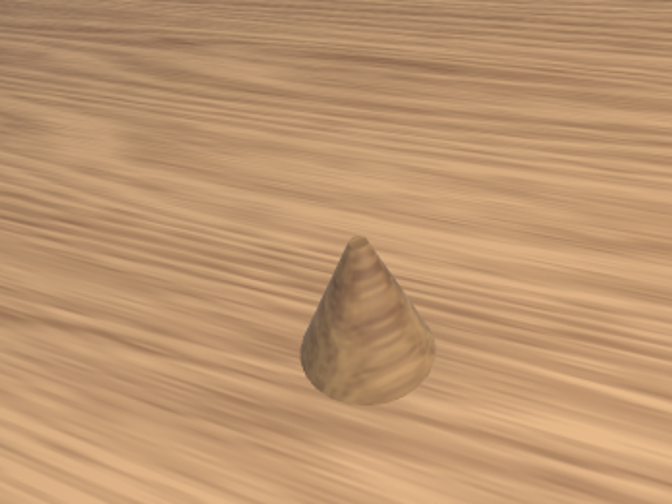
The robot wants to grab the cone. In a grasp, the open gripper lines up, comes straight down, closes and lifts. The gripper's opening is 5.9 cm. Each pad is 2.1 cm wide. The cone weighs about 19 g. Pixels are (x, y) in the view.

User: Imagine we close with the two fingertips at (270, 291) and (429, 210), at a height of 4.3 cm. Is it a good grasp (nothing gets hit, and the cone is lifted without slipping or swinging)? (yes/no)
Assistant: yes
